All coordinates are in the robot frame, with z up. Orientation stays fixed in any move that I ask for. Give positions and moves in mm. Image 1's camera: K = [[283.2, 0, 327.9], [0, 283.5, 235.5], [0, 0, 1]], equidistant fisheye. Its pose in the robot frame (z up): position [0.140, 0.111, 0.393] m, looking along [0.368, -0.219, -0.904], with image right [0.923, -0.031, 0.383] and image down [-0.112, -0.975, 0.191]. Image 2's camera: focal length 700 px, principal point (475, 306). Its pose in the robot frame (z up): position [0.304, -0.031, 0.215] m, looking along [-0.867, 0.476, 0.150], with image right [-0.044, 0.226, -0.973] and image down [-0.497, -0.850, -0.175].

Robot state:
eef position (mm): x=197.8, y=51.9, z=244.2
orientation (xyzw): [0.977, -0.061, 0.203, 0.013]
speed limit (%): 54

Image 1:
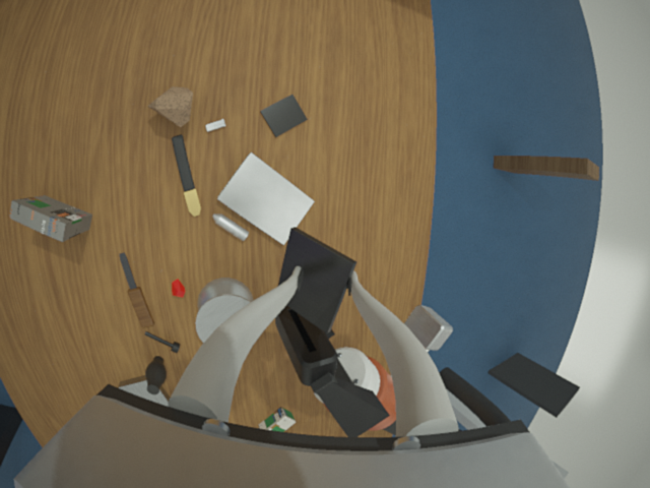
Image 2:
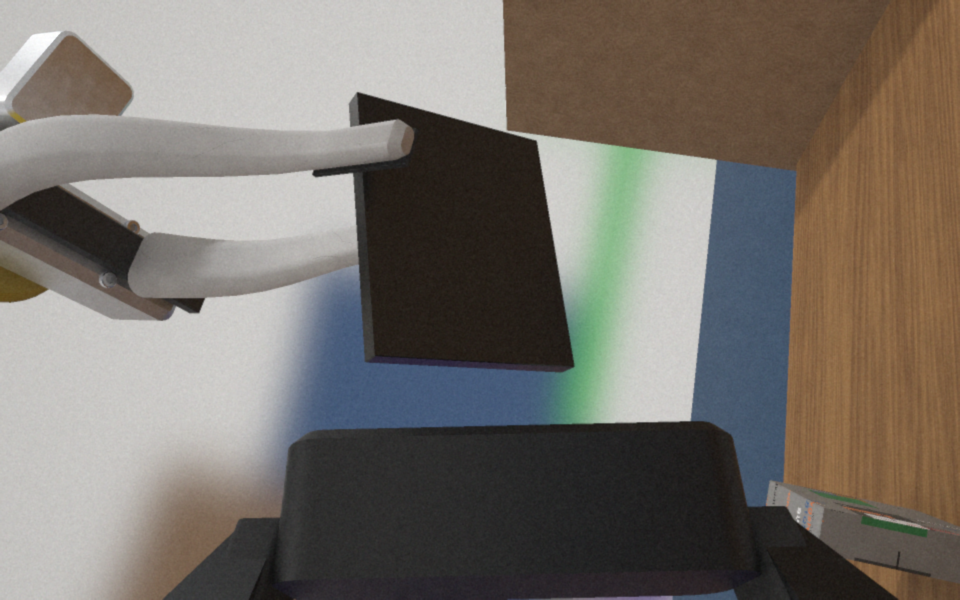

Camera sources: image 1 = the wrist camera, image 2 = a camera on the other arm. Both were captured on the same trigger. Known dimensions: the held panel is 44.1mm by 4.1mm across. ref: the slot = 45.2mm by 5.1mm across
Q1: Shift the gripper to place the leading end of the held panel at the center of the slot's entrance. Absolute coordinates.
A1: x=198.4, y=36.2, z=237.3
